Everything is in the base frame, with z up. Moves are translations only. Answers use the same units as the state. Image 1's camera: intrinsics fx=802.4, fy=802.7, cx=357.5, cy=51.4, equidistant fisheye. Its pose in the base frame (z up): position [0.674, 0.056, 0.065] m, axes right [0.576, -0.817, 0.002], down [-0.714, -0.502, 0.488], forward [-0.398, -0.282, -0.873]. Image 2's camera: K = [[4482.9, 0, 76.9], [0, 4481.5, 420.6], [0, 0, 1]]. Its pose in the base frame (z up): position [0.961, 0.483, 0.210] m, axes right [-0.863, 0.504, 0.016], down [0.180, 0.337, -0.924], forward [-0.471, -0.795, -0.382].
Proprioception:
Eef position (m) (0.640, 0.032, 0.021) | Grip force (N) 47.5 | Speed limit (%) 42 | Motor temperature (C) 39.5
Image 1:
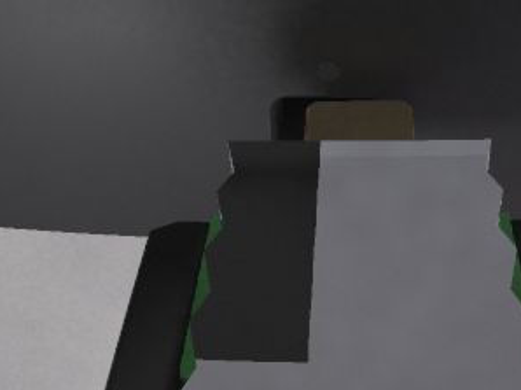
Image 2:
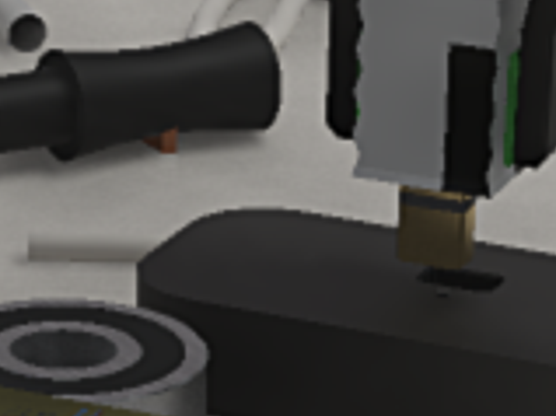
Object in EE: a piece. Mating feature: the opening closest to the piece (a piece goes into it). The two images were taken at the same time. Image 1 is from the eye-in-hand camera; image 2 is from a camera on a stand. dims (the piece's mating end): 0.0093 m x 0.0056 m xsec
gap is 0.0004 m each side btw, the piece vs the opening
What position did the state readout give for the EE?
(0.640, 0.032, 0.021)

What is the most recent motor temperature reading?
39.5 C
